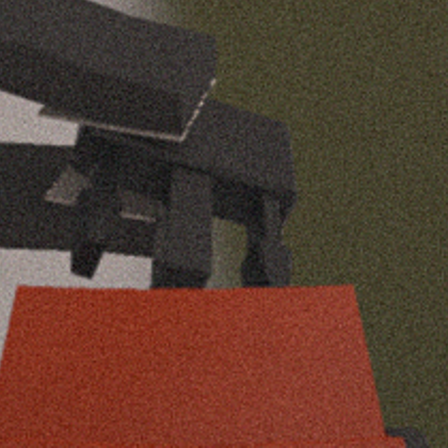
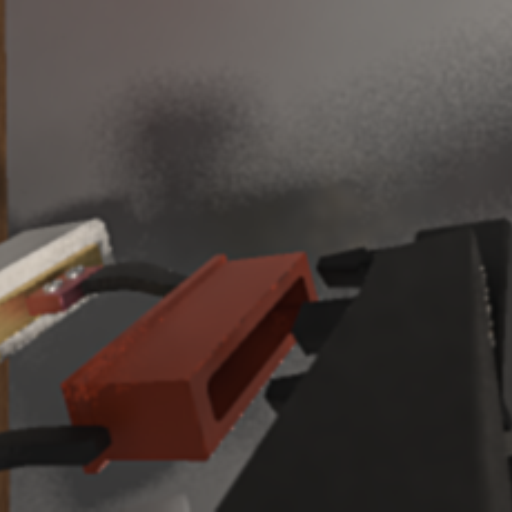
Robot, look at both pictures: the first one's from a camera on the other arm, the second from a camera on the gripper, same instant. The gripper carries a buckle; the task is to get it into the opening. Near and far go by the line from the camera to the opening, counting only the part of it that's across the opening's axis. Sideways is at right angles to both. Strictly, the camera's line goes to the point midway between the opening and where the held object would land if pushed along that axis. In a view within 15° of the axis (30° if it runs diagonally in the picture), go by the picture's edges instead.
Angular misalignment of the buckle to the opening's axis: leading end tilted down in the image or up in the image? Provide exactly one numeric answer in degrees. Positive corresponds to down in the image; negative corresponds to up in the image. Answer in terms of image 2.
1

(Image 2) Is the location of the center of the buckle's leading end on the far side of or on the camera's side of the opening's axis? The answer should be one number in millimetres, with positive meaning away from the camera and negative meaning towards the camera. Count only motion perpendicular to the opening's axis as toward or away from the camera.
-1.8

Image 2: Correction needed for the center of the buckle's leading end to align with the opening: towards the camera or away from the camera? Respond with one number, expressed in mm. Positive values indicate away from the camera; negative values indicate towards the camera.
1.8

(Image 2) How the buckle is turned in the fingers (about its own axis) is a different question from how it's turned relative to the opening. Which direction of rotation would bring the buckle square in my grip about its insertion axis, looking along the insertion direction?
Clockwise

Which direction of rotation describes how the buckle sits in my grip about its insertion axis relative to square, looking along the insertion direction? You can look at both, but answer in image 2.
Counterclockwise

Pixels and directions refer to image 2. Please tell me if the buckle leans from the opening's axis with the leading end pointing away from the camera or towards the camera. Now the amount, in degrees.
towards, 1 deg

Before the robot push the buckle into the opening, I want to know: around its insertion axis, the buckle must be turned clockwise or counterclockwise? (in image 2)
Clockwise
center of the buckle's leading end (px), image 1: [180, 287]
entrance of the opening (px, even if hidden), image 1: [184, 329]
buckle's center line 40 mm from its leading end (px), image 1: [187, 141]
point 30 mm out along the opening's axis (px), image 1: [184, 200]
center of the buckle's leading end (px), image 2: [302, 328]
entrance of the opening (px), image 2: [265, 338]
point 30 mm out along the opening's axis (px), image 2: [379, 330]
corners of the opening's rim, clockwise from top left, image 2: [302, 272], [311, 305], [216, 427], [204, 382]
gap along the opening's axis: 11.3 mm
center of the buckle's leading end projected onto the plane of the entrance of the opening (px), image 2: [261, 331]
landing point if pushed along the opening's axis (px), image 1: [179, 340]

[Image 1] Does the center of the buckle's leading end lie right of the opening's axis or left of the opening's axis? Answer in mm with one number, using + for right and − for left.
-0.7

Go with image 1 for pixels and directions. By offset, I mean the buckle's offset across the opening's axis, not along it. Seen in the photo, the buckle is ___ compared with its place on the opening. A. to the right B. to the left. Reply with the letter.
B
